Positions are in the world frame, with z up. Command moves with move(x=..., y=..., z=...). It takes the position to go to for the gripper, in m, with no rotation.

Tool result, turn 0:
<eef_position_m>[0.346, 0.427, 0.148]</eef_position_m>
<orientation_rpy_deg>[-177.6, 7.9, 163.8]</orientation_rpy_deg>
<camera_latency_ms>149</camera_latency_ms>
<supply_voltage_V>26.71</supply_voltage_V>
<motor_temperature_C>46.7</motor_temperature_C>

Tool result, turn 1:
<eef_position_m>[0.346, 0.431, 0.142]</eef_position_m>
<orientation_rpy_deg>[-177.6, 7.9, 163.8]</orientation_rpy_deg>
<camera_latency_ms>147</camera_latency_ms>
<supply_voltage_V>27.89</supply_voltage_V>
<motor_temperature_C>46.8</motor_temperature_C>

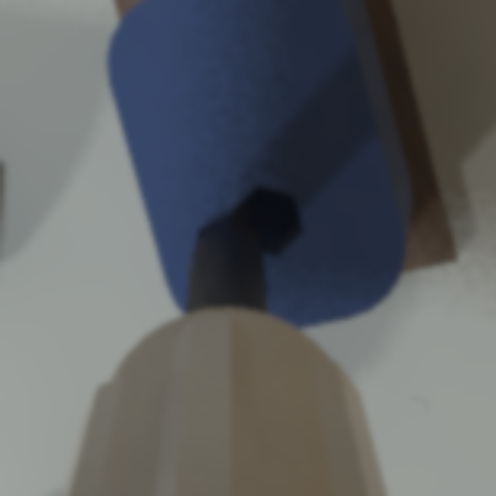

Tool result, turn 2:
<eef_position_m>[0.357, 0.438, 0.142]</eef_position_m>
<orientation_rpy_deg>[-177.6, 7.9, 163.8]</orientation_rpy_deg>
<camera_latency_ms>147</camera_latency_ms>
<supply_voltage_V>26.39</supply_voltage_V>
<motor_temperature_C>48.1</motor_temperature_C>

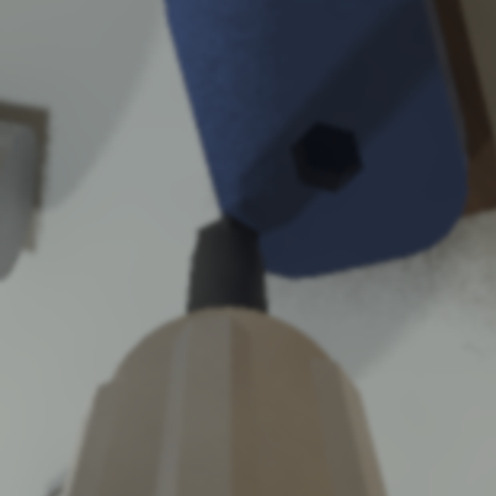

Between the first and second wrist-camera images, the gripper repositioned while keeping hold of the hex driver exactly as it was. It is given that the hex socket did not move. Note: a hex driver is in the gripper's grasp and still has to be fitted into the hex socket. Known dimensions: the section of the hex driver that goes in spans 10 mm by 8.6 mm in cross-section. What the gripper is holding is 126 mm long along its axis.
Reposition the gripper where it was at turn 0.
move(x=0.346, y=0.427, z=0.148)

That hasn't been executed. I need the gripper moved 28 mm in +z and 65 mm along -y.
move(x=0.357, y=0.373, z=0.170)

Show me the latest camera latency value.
147 ms
